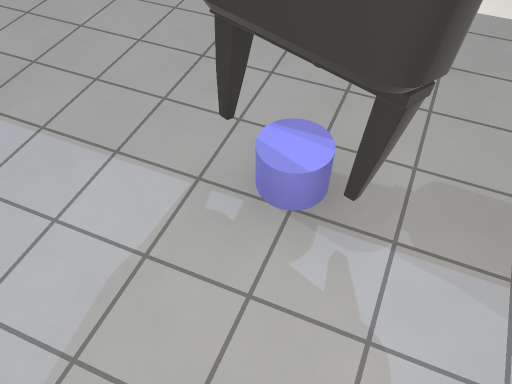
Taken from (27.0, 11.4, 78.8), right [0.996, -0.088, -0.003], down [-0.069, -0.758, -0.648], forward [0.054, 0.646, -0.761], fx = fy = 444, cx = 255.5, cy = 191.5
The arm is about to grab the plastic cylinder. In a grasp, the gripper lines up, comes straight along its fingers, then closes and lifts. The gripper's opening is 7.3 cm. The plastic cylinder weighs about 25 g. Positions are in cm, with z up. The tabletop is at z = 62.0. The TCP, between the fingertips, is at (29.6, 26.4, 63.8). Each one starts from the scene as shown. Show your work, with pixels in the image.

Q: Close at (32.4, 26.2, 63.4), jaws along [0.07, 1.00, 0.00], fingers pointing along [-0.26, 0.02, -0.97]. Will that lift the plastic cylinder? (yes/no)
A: Open fingertips: (330, 110) and (351, 218)
Their height above the table: 1.4 cm
Way in: clear.
Between the pads: nothing. They close 0.2 cm to the side of it.
Answer: no

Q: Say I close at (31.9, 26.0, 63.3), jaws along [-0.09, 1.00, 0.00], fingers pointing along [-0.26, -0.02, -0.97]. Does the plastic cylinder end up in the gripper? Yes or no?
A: Open fingertips: (311, 115) and (355, 224)
Their height above the table: 1.3 cm
Way in: clear.
The fingers overlap it by 1.3 cm from their tips.
They only catch its edge, so the first finger pushes it aside.
Answer: No

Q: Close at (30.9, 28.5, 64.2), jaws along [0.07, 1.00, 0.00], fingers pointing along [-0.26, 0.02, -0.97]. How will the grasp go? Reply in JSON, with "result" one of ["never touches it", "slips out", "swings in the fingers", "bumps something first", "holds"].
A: Open fingertips: (298, 73) and (310, 168)
Their height above the table: 2.2 cm
Way in: a finger hits the plastic cylinder at (319, 170).
Answer: {"result": "bumps something first"}
